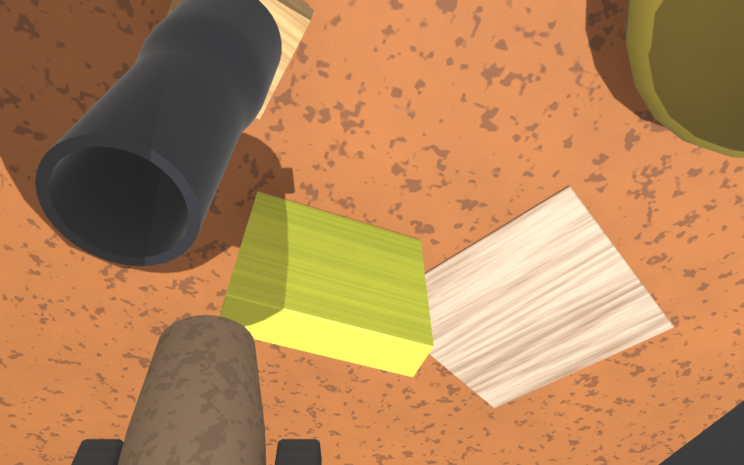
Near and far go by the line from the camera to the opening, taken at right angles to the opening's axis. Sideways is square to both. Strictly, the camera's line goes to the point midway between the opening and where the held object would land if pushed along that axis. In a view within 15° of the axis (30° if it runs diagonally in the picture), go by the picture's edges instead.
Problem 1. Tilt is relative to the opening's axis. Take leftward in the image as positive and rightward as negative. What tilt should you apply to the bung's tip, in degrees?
-8°
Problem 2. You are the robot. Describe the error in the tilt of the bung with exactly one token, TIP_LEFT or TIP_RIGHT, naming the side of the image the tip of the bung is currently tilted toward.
TIP_LEFT
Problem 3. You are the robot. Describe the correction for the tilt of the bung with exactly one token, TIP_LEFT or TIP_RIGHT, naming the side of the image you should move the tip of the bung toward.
TIP_RIGHT
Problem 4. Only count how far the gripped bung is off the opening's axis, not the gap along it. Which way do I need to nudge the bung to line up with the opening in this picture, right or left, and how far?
Left, 28 mm
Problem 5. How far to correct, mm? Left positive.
28 mm
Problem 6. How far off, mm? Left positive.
-28 mm
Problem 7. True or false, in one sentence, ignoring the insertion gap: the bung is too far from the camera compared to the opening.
True, it is too far from the camera.
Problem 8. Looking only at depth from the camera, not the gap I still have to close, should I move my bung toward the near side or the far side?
Toward the near side.
